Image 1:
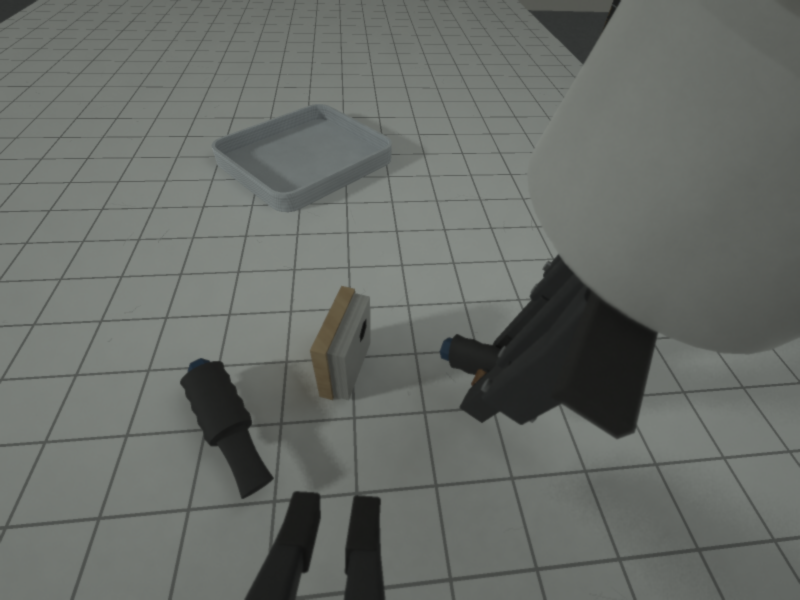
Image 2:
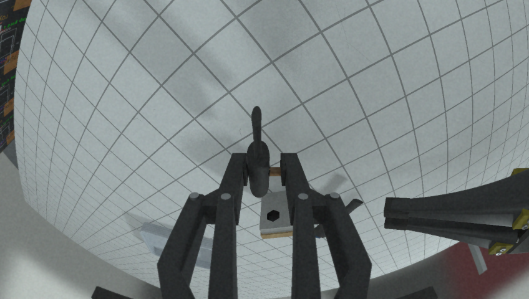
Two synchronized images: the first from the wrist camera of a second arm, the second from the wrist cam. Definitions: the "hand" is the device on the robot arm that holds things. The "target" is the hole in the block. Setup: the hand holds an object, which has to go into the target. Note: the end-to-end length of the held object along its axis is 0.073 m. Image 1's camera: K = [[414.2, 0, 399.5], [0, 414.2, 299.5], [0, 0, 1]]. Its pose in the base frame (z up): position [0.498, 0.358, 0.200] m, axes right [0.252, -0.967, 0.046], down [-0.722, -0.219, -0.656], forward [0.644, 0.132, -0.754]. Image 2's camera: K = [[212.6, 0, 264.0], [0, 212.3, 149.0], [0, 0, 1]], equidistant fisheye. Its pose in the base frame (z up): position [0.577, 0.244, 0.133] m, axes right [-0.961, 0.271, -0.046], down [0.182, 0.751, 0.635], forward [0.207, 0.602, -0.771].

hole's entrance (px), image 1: (363, 330)
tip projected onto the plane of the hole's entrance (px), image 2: (273, 217)
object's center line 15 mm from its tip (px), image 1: (472, 357)

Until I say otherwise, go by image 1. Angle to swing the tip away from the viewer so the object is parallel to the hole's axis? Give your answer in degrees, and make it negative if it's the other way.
-20

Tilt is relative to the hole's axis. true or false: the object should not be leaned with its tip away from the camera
true
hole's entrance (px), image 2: (273, 215)
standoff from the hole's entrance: 42.2 mm
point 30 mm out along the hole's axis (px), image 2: (264, 195)

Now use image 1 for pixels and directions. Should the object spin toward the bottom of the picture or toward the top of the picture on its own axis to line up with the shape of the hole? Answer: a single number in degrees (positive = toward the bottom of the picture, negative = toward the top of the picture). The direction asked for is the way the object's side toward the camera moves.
-1
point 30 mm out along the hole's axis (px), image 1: (420, 344)
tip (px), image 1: (444, 347)

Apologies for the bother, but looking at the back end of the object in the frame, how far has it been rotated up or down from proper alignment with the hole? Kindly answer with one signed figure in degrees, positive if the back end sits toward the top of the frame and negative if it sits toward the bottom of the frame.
-5°

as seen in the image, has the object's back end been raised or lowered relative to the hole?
it's been lowered.
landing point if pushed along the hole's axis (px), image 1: (363, 328)
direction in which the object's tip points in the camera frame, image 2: [0.00, 0.60, 0.80]
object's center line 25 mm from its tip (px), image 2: (258, 170)
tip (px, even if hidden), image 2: (259, 187)

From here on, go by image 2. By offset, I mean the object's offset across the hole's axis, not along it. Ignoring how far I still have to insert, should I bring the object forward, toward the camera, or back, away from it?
I should bring it back.

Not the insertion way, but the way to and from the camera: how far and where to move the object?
1.8 mm farther from the camera
